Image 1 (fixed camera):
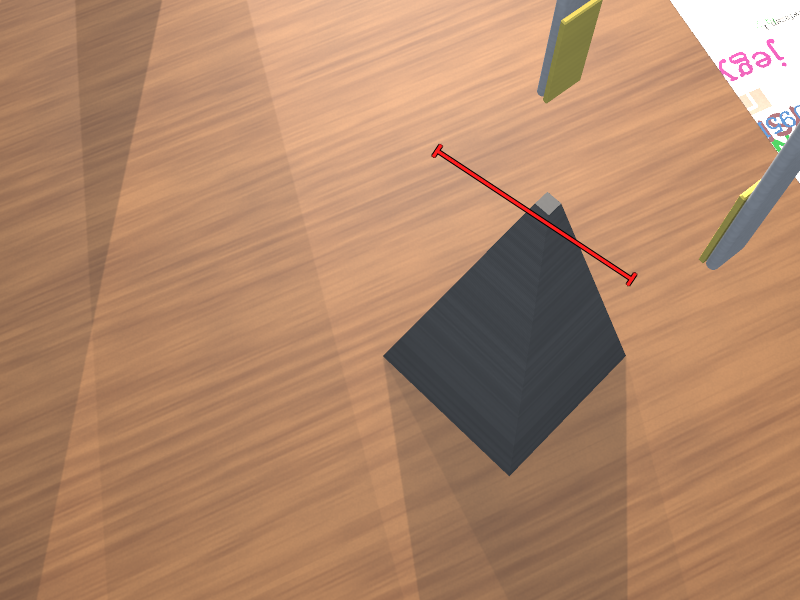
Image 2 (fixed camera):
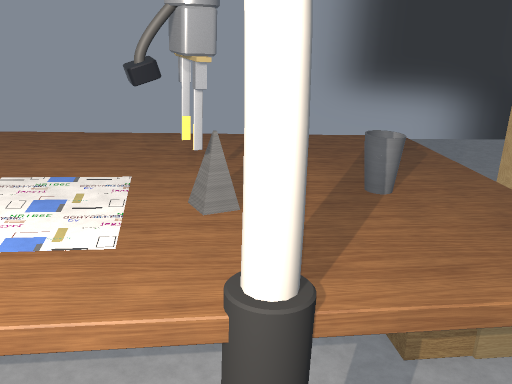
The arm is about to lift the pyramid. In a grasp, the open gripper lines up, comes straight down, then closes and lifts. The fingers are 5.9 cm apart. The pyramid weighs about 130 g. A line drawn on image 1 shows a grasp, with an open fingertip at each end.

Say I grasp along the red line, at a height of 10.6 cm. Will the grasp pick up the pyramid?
Yes.
